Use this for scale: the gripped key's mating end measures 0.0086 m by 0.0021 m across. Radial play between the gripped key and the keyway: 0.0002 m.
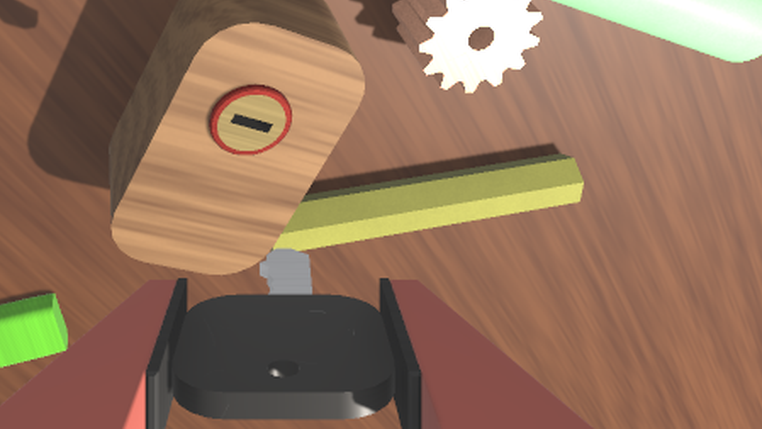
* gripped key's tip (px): (283, 254)
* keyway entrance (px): (251, 123)
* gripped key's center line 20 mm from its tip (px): (283, 303)
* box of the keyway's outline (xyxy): [230, 113, 273, 133]
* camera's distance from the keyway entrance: 16.9 cm
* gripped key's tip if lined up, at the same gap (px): (287, 247)
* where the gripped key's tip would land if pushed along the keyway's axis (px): (248, 129)
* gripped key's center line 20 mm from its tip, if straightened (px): (311, 355)
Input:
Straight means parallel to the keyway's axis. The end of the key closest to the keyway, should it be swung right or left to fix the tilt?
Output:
It should be swung left.
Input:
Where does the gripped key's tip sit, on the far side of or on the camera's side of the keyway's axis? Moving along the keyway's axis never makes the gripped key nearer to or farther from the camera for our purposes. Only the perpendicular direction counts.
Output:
far side
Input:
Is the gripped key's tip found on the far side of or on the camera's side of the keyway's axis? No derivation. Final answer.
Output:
far side
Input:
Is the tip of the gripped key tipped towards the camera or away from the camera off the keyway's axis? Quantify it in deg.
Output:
29° away
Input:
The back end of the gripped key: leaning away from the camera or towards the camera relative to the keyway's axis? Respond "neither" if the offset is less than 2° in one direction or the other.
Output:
towards
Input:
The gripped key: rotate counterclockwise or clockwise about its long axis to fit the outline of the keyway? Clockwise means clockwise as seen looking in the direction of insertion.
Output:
clockwise
